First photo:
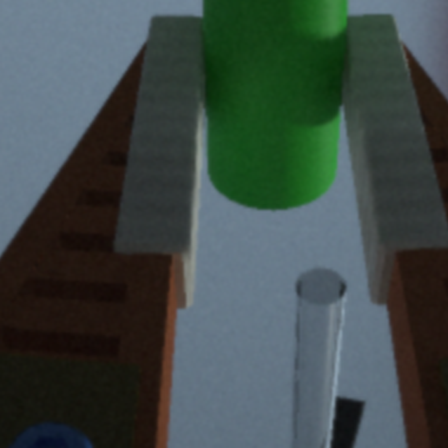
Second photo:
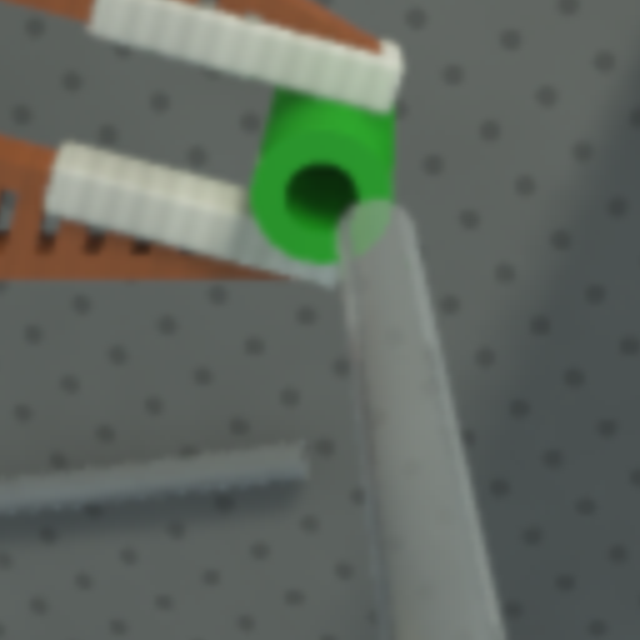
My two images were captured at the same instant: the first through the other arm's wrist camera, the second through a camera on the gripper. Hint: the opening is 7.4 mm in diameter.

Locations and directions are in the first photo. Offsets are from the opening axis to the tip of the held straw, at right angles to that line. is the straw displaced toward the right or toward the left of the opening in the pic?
toward the right

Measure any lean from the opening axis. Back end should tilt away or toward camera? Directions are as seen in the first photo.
toward

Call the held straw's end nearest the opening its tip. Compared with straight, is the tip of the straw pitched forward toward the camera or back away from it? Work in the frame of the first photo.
The tip is pitched forward toward the camera.

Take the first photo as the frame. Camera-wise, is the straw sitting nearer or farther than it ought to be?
farther

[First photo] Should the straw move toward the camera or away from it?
toward

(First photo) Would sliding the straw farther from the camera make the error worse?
Yes
